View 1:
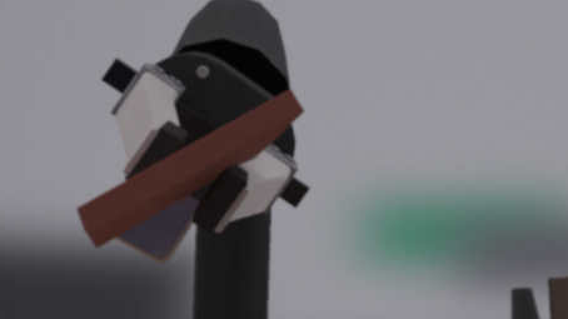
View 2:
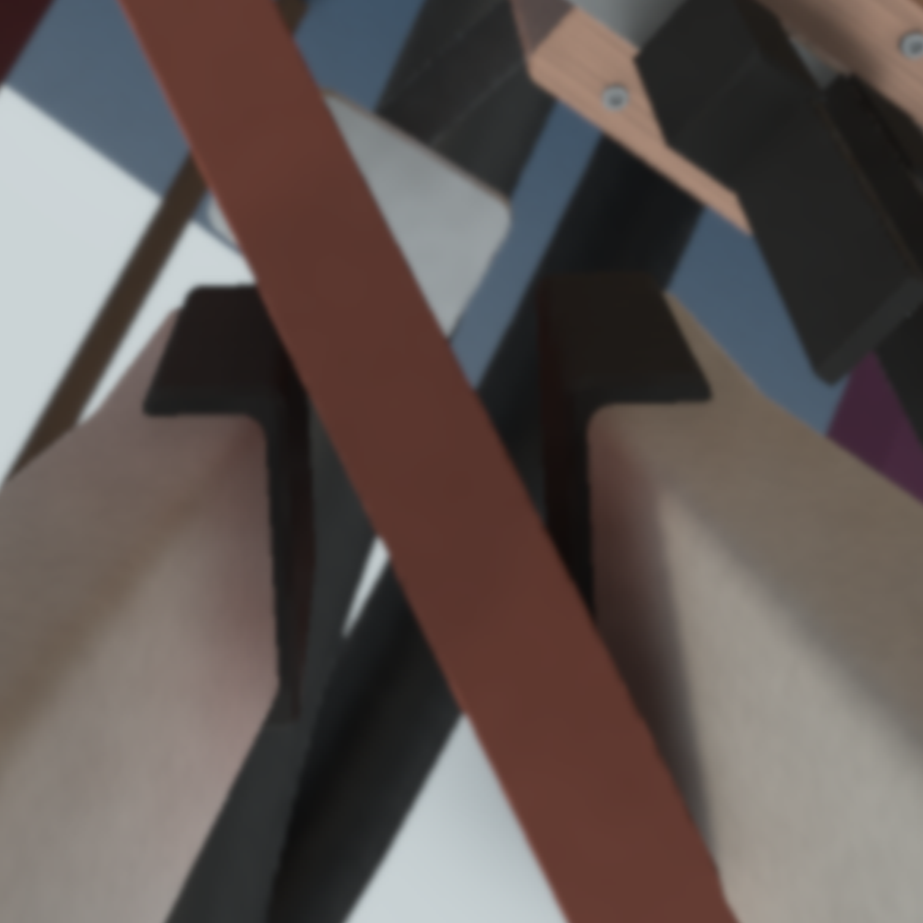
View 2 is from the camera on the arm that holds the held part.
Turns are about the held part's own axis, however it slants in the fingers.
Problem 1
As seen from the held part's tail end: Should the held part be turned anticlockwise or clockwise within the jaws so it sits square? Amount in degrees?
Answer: clockwise, 25°
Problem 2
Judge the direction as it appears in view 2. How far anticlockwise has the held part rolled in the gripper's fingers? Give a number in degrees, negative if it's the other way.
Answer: 25
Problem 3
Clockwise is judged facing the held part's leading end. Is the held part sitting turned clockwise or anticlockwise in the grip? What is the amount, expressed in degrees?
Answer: clockwise, 25°
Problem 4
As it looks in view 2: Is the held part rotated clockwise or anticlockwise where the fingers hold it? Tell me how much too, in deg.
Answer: anticlockwise, 25°
